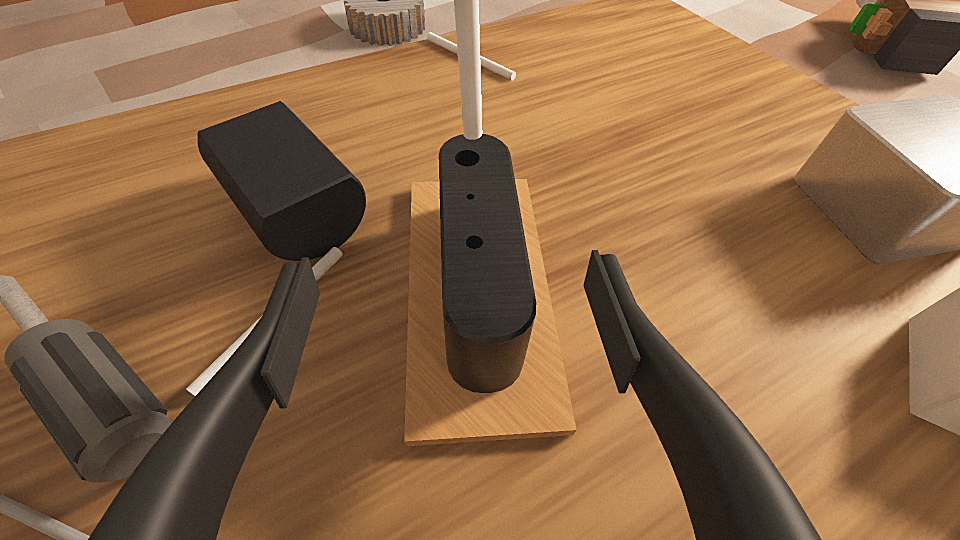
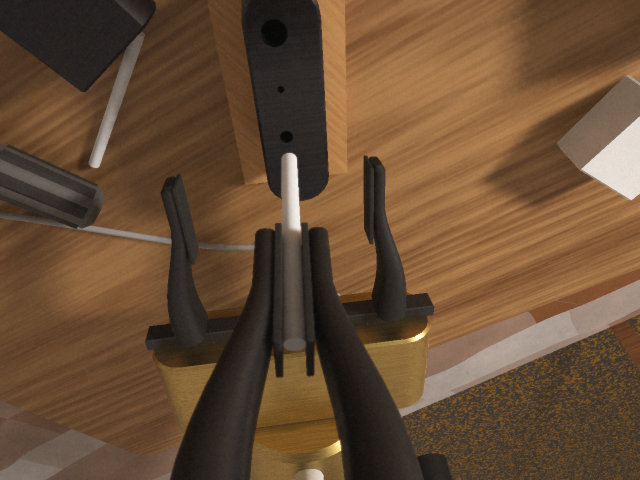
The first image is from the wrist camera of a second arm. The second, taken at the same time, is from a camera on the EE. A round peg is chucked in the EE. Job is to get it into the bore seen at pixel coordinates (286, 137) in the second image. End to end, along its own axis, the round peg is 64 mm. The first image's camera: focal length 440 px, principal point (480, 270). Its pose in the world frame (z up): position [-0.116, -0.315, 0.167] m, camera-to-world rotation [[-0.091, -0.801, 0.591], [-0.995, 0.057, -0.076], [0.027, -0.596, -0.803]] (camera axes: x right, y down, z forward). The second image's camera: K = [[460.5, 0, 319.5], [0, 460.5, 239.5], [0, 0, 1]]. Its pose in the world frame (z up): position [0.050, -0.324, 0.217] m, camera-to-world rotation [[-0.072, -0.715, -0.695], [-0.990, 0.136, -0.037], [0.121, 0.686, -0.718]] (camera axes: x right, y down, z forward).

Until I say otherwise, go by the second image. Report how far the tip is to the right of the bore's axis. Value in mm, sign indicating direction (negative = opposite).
-0.1

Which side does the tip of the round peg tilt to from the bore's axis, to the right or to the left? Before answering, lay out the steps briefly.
Tip at (289, 159)
50 mm back along its center line: (293, 289)
If it were straight, that would be at (305, 287)
The difference has a component of 12.8 px to the left
At about 4.58 px/mm, that's 12.8 / 4.58 = 2.8 mm
Its tail end leans asin(2.8 / 50) = 3° that way, so its tip points to the right
=> Right

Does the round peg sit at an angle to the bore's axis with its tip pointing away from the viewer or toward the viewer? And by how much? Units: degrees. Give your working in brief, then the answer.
Tip at (289, 159)
50 mm back along its center line: (293, 289)
If it were straight, that would be at (305, 287)
The difference has a component of 0.5 px away from the viewer
At about 2.97 px/mm, that's 0.5 / 2.97 = 0.2 mm
Its tail end leans asin(0.2 / 50) = 0° that way
=> 0 degrees

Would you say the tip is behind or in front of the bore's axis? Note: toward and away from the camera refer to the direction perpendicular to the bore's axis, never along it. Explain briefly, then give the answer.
The second image: tip at (289, 159), bore at (286, 137)
The first image: tip at (472, 133), bore at (474, 242)
Let g be the gap along the axis, d the offset away from the second image's camera, and s the offset to the right in the second image
s ≈ -0.1 mm
In the second image it looks 6.5 mm out along the axis: 0.52 g + 0.86 d = 6.5
In the first image it looks 25.8 mm out along the axis: 0.65 g - 0.76 d + 0.07 s = 25.8
Solving: g = 28.4 mm, d = -9.6 mm
=> In front

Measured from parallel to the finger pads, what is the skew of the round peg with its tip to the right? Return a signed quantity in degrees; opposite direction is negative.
0

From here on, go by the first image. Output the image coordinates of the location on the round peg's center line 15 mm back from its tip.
(469, 73)

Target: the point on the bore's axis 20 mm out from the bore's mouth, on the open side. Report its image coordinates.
(475, 188)

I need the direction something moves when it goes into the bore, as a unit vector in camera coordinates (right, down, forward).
[-0.03, 0.60, 0.80]

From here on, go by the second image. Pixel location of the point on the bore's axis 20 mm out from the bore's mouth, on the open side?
(290, 169)

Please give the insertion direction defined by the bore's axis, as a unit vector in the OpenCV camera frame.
[-0.12, -0.69, 0.72]

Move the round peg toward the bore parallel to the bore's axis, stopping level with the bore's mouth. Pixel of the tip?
(282, 112)

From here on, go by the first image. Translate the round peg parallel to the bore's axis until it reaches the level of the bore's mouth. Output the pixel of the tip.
(471, 216)
